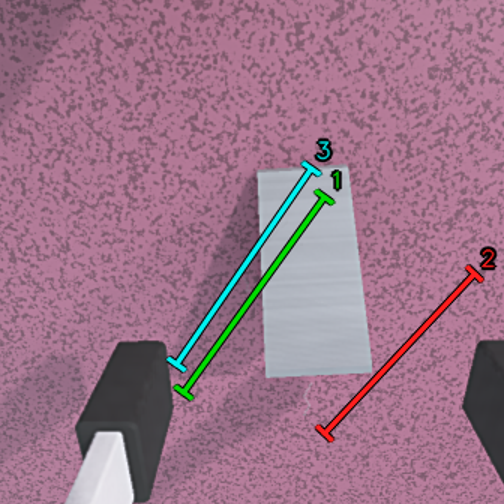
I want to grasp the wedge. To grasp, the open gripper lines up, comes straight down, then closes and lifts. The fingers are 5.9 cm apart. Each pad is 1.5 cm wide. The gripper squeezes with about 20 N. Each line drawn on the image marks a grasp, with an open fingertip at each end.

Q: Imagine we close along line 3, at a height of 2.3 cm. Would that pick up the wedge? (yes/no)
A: no
